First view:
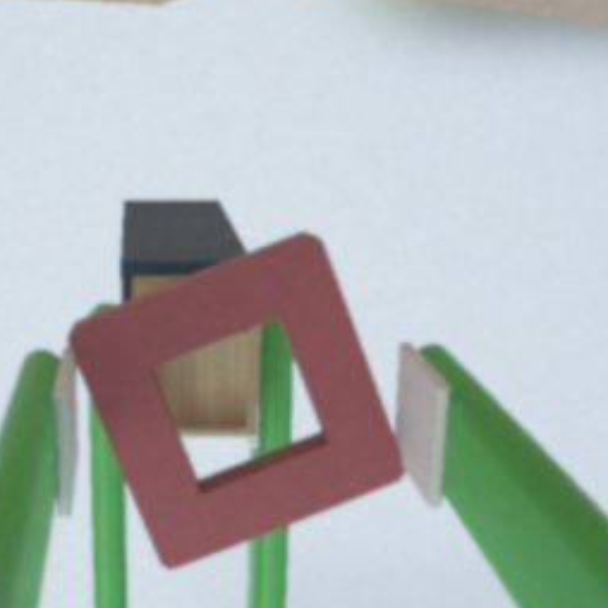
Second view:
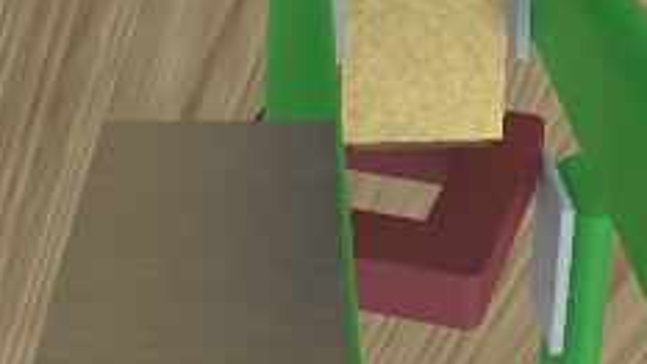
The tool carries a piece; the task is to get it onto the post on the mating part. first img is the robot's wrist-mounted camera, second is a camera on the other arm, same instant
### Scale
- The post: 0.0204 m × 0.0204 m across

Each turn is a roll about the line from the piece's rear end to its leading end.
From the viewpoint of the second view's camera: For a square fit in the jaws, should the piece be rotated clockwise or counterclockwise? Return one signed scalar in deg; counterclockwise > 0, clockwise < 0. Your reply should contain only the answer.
21
